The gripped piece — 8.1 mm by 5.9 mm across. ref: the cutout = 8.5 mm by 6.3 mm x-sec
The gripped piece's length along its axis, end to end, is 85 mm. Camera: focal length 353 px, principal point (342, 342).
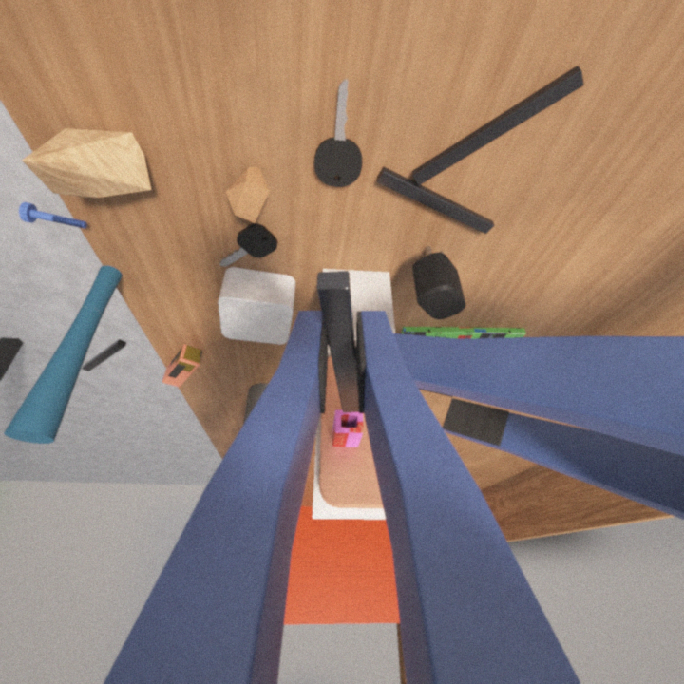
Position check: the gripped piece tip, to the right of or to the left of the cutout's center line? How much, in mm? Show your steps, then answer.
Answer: Tip at (351, 406), cutout at (349, 420)
Gap along the axis ≈ 18.0 mm
Pushed straight in, it lands at (347, 420)
Its miss has a component of 1.3 px left
Scale that way ≈ 2.03 px/mm
Offset = 1.3 / 2.03 = 0.6 mm
Answer: 0.6 mm left
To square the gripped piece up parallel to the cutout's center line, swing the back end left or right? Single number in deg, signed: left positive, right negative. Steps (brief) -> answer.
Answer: Tip at (351, 406)
50 mm back along its center line: (343, 351)
If it were straight, that would be at (365, 347)
The difference has a component of 20.2 px left
At about 3.0 px/mm, that's 20.2 / 3.0 = 6.7 mm
Its back end leans asin(6.7 / 50) = 8° that way, so its tip points right
Answer: -8
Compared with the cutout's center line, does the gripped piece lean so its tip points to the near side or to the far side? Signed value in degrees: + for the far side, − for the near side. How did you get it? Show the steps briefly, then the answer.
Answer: Tip at (351, 406)
50 mm back along its center line: (343, 351)
If it were straight, that would be at (365, 347)
The difference has a component of 8.3 px to the near side
At about 2.53 px/mm, that's 8.3 / 2.53 = 3.3 mm
Its back end leans asin(3.3 / 50) = 4° that way, so its tip points to the far side
Answer: 4
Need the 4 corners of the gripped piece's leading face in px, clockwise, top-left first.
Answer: (342, 400), (360, 400), (360, 412), (342, 412)
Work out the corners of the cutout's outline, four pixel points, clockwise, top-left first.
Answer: (340, 414), (357, 415), (357, 427), (340, 426)
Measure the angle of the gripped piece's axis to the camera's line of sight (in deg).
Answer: 21
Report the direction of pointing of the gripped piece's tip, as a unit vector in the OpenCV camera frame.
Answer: [0.08, 0.52, 0.85]
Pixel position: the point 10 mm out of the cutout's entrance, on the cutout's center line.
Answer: (351, 413)
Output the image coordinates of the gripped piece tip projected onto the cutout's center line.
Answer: (352, 406)
